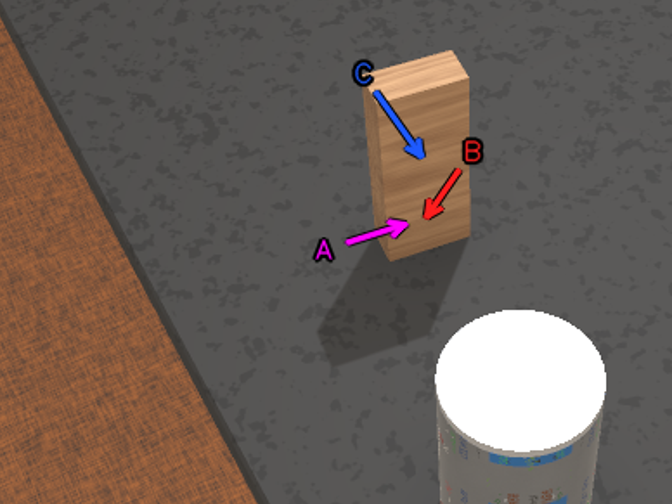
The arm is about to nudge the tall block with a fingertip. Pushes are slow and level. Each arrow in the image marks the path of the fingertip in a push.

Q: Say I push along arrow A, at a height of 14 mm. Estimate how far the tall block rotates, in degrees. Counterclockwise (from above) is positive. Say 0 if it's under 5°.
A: 0
